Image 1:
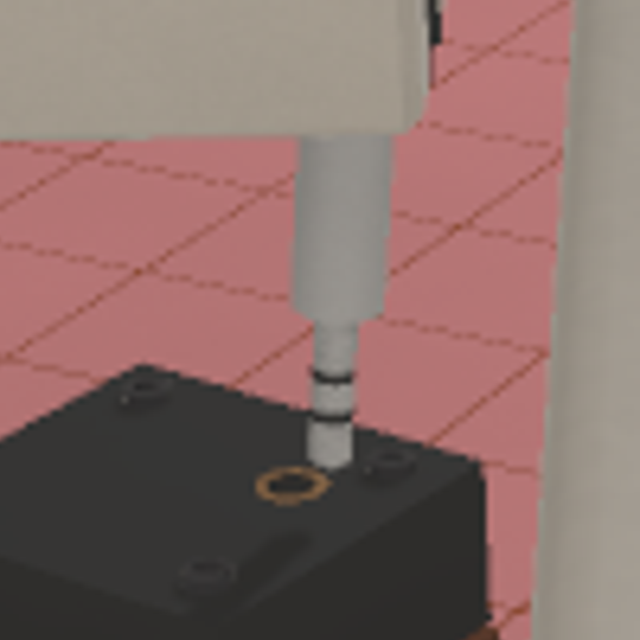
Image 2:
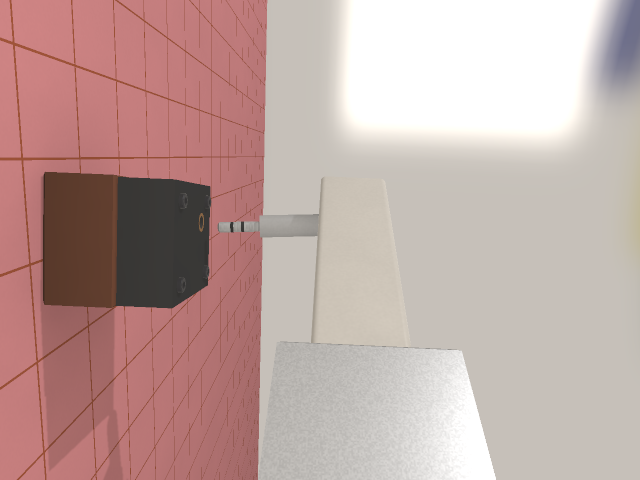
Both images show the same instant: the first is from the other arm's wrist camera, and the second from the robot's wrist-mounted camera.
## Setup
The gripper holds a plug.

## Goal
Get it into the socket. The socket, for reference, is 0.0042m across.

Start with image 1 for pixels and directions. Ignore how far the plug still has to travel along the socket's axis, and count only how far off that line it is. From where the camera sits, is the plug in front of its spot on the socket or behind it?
in front

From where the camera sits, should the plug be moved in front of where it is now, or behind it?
behind

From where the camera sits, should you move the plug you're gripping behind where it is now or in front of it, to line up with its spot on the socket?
Behind

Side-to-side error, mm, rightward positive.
3.2 mm

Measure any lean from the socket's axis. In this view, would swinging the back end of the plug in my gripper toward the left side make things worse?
No
